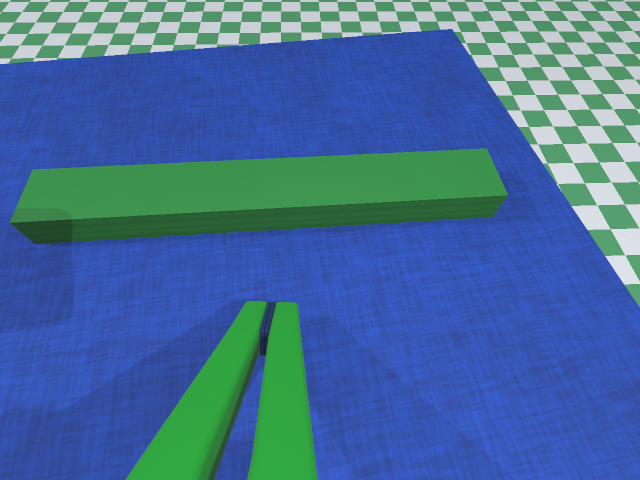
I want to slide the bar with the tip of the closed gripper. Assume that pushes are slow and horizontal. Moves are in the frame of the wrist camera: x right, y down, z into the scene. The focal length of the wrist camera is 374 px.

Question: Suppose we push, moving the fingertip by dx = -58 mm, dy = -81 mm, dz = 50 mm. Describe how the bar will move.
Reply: It slides, and turns clockwise by about 25° (seen from above).
